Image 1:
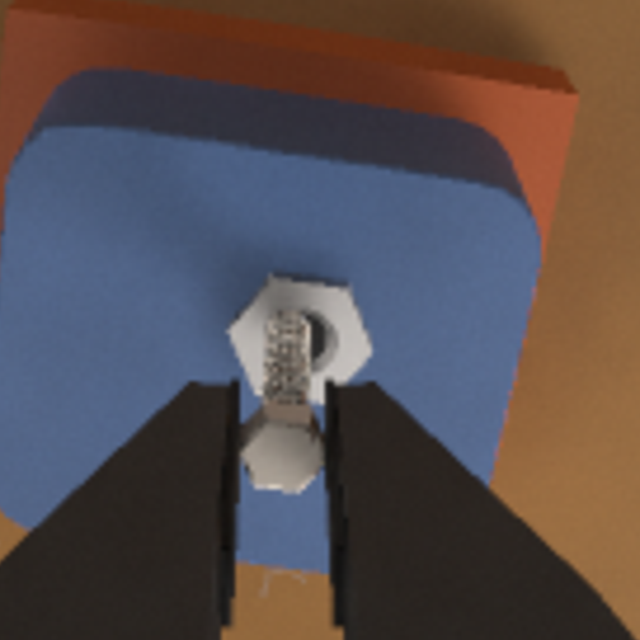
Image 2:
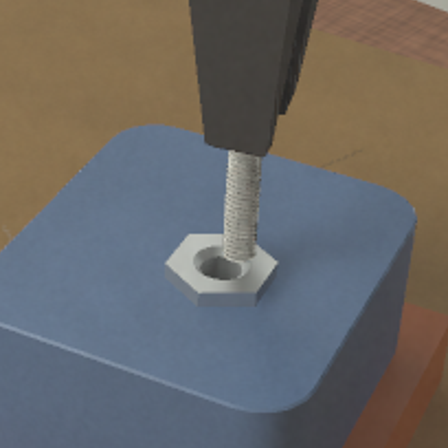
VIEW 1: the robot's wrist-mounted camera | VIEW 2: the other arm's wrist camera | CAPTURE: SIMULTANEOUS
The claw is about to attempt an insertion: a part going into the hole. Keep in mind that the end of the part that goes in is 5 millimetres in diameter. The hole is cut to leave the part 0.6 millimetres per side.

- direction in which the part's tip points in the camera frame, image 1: [0.03, -0.44, 0.90]
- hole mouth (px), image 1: (300, 342)
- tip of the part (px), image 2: (238, 253)
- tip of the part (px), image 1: (289, 329)
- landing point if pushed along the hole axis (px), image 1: (289, 324)
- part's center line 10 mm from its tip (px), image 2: (242, 196)
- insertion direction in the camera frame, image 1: [0.01, -0.41, 0.91]
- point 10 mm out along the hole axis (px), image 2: (226, 206)

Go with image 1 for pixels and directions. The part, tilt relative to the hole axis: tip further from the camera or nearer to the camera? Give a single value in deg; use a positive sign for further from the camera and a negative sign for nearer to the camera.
-1
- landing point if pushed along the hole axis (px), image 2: (238, 260)
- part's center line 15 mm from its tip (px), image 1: (285, 388)

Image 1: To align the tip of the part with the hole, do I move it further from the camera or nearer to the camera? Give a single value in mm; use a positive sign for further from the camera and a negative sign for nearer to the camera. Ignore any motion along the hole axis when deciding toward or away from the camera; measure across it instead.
+2.2

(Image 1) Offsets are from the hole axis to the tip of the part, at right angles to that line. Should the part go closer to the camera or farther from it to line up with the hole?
Farther
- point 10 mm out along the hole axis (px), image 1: (300, 379)
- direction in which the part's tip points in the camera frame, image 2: [-0.01, 0.86, 0.51]
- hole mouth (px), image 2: (221, 262)

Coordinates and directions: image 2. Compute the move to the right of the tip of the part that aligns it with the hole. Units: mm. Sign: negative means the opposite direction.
-2.4
